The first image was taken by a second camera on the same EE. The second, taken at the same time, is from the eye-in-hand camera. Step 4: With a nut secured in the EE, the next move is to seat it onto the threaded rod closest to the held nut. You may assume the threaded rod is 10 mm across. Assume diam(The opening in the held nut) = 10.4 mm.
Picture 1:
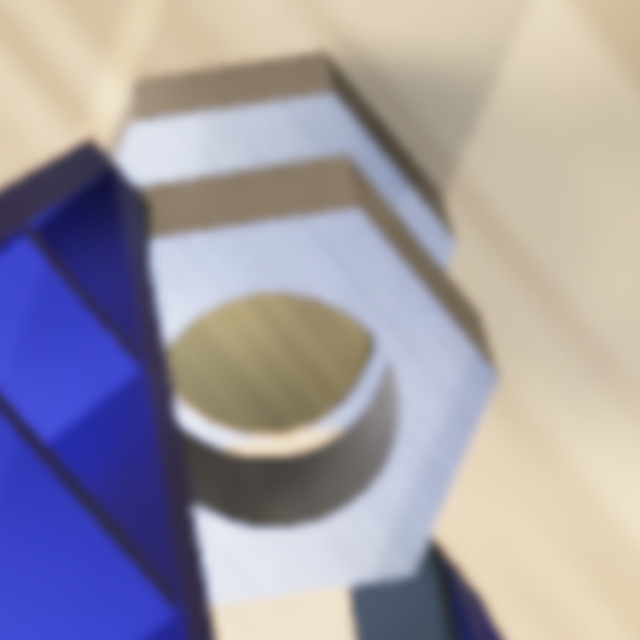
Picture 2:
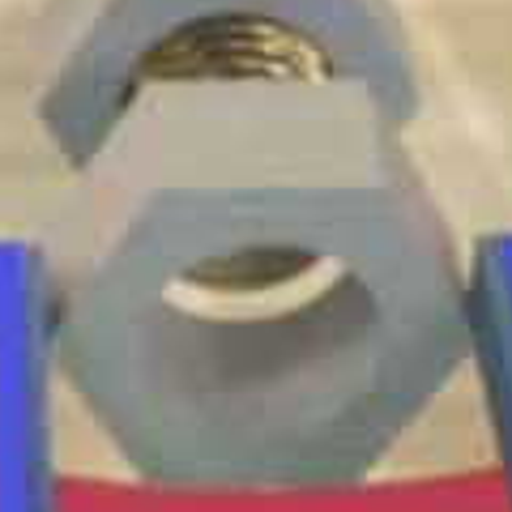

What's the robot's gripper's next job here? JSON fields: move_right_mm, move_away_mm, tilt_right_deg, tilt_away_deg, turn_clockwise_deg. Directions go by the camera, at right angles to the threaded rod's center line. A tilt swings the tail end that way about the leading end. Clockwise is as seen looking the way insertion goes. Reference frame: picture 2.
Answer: {"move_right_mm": 0.0, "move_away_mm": -0.2, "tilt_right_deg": 0, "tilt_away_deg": 0, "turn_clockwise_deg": 0}
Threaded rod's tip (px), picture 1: [264, 336]
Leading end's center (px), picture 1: [267, 342]
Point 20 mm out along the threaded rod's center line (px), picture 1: [279, 511]
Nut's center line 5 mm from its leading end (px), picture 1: [271, 382]
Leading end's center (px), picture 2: [244, 228]
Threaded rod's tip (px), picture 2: [242, 211]
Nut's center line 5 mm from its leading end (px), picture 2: [254, 295]
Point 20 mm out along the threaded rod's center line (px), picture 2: [284, 503]
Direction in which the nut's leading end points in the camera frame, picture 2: [0.01, -0.63, 0.78]
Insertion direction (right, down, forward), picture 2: [0.01, -0.63, 0.78]
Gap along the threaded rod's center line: 1.1 mm
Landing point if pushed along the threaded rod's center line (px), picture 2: [242, 214]
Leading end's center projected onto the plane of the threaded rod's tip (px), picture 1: [267, 334]
